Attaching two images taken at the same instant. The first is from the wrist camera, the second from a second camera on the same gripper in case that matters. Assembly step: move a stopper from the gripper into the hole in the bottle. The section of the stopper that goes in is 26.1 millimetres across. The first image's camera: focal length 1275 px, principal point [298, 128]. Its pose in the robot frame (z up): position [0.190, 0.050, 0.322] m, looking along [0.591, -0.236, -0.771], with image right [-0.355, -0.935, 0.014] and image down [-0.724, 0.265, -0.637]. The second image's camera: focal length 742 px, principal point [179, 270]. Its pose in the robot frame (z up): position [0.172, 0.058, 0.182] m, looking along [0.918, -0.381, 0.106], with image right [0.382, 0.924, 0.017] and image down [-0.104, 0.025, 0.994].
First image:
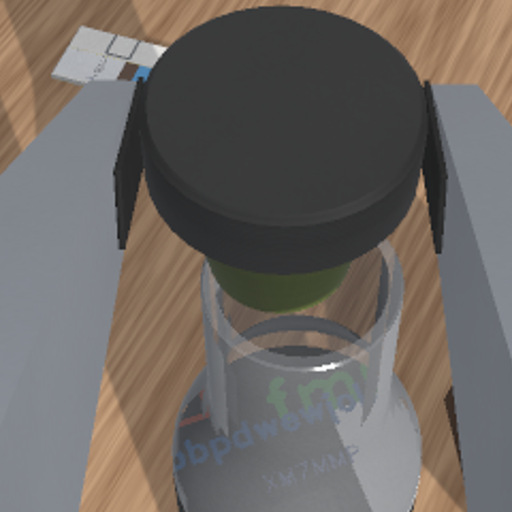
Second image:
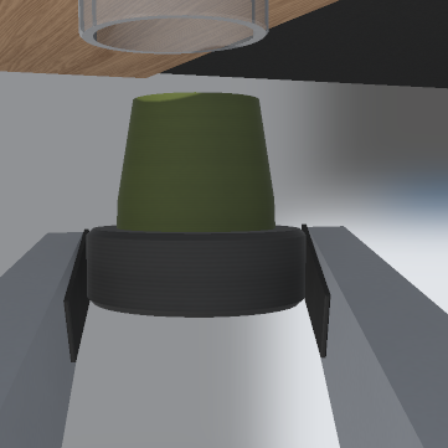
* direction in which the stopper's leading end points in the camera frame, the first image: [-0.03, 0.64, 0.77]
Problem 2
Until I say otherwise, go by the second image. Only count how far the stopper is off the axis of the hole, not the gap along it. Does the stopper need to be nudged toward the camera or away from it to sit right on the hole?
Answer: Away from it
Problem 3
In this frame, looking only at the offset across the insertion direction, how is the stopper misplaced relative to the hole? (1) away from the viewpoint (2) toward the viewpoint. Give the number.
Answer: 2
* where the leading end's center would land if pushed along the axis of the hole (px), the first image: [279, 291]
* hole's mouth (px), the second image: [174, 36]
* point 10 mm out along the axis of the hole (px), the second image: [175, 98]
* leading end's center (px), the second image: [196, 100]
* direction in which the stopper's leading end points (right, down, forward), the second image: [0.00, -0.99, -0.11]
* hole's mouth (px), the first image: [302, 279]
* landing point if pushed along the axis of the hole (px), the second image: [195, 33]
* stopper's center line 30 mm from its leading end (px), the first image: [283, 119]
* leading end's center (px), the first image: [279, 251]
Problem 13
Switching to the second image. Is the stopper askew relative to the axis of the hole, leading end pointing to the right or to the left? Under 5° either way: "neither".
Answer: neither
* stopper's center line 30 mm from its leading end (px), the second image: [195, 281]
